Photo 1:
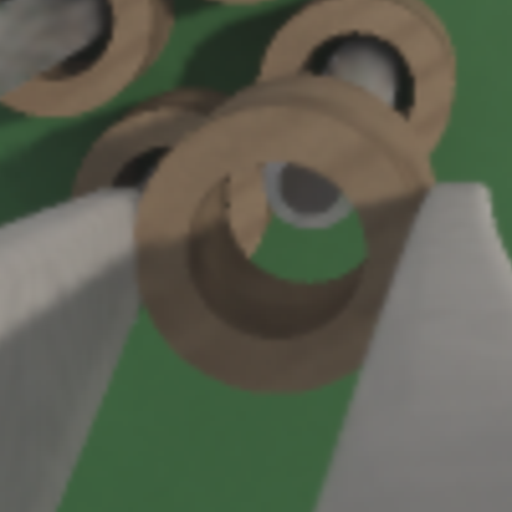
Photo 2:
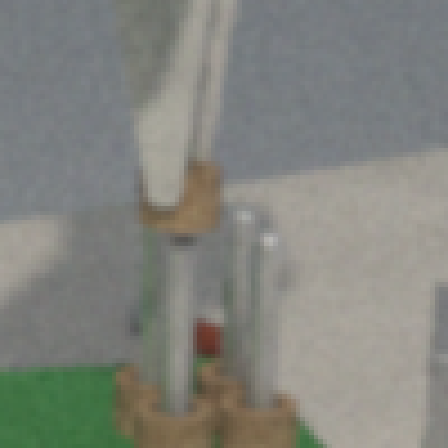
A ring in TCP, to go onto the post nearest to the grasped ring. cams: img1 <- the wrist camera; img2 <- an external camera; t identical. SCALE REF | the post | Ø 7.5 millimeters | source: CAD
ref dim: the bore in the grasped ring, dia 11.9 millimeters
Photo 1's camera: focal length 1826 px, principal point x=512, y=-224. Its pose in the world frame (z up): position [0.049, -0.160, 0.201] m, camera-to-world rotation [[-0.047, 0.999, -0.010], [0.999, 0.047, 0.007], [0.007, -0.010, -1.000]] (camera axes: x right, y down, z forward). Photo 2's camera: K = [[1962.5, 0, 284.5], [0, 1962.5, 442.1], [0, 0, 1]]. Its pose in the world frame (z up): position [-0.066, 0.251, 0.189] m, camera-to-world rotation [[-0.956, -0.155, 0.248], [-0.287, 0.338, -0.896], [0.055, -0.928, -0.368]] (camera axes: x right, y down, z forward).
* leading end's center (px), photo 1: x=307, y=202
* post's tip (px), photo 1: x=310, y=183
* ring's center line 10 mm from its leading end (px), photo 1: x=284, y=236
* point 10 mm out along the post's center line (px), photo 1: x=295, y=214
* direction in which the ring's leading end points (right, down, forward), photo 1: [0.04, 0.00, 1.00]
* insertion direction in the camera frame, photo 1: [-0.01, 0.01, 1.00]
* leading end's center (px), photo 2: x=178, y=224
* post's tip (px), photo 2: x=181, y=237
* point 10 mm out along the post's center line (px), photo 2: x=182, y=195
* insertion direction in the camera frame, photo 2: [-0.05, 0.93, 0.37]
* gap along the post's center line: 3.1 mm
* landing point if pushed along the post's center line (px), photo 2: x=178, y=236
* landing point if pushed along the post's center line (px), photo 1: x=311, y=193
